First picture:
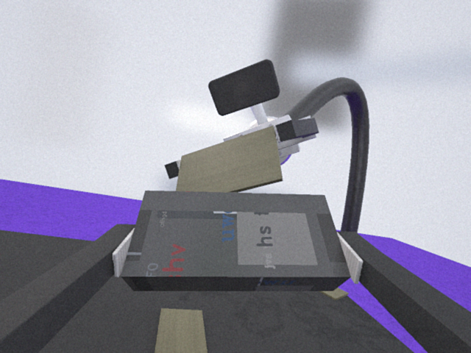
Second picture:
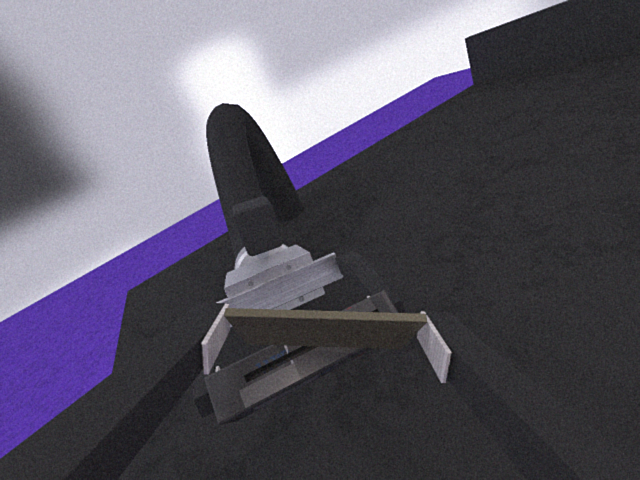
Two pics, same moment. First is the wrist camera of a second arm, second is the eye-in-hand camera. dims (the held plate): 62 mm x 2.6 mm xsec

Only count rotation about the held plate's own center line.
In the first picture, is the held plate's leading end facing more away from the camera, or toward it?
Toward
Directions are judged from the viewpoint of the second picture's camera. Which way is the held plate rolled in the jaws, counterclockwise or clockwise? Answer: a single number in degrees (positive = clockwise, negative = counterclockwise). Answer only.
0
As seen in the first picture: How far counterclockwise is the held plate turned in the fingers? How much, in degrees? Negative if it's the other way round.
0
